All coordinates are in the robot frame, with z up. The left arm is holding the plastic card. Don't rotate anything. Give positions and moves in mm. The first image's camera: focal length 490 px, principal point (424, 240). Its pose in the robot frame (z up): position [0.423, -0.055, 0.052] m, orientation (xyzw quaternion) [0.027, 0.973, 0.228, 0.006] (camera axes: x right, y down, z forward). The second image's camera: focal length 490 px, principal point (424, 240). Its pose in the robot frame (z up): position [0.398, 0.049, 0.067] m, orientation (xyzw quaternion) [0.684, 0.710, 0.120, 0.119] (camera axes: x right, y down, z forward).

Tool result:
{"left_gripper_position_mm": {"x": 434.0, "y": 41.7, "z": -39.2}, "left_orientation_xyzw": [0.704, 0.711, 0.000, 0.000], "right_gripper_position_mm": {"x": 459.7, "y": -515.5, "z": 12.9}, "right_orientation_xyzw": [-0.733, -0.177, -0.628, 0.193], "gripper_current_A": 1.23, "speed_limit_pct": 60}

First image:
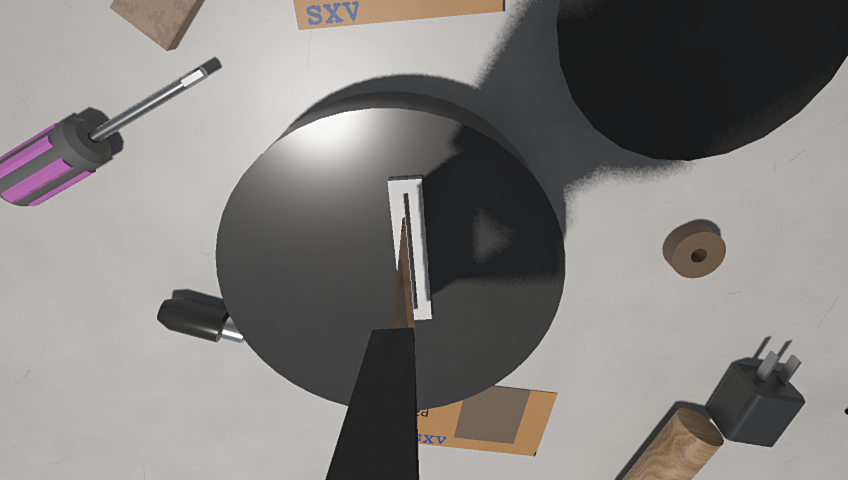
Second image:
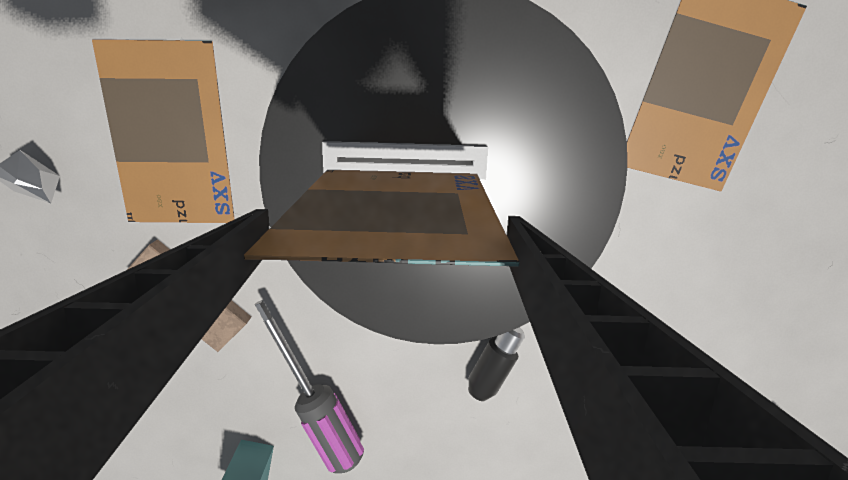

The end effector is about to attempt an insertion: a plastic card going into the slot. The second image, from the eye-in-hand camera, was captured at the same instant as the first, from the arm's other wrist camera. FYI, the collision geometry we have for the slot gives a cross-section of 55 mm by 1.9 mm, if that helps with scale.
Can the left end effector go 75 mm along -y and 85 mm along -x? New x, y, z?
{"x": 349.0, "y": -33.3, "z": -39.2}
